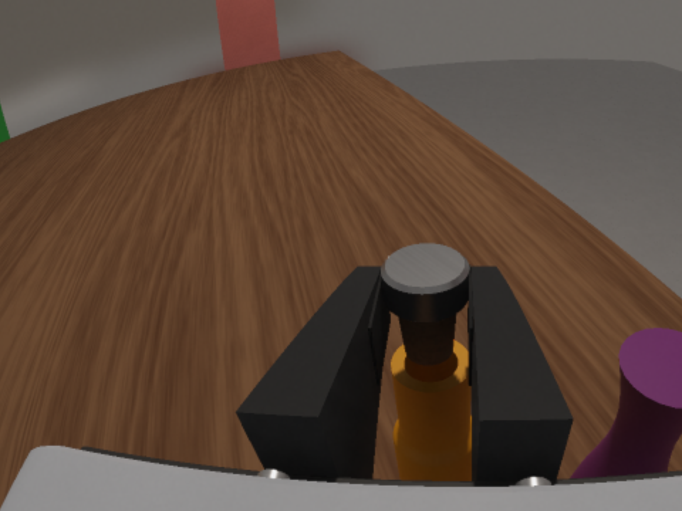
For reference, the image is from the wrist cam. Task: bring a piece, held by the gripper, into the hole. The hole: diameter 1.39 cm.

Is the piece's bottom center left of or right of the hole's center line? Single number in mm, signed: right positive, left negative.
-0.3

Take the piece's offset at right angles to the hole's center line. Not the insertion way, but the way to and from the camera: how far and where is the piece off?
1.2 mm too close to the camera

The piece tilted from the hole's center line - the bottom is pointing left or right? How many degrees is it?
0°
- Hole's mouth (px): (431, 362)
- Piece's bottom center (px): (429, 348)
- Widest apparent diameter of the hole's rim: 54 px
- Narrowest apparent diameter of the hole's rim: 38 px
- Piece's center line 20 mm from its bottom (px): (425, 281)
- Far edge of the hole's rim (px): (430, 344)
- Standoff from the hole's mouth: 6.0 mm
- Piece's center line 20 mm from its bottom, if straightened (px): (425, 281)
